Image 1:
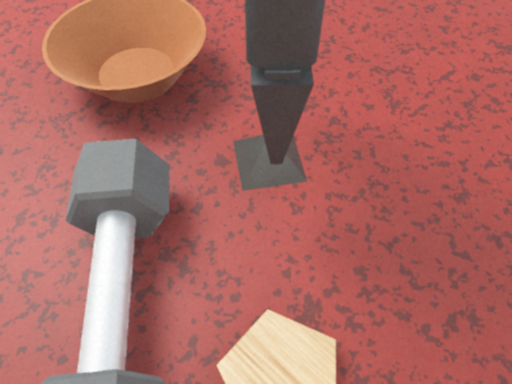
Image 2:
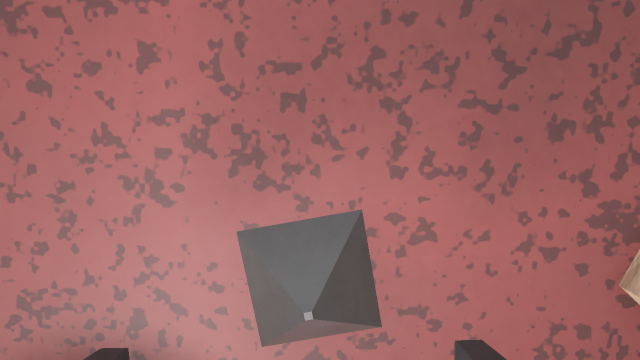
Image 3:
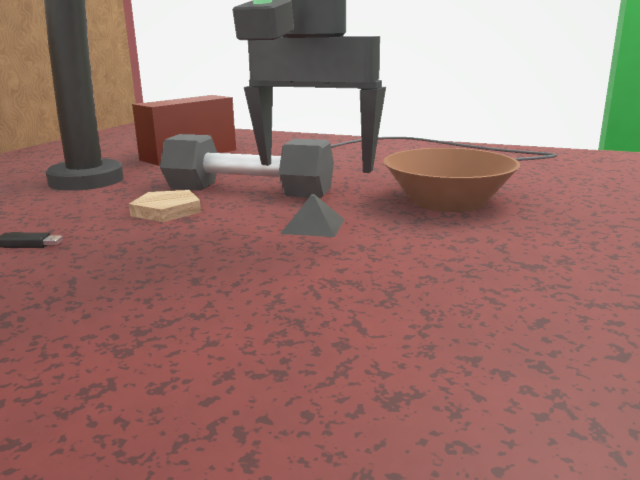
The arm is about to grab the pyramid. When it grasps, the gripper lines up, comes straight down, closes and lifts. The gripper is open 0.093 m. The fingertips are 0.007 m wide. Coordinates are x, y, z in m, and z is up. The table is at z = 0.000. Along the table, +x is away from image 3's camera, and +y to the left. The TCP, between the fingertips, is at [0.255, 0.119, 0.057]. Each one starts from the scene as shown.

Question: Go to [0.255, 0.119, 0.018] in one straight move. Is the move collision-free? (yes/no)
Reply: yes

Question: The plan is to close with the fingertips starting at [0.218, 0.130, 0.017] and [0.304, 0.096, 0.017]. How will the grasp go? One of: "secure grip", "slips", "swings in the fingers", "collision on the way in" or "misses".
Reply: slips

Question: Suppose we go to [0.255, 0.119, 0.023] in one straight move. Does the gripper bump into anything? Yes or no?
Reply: No
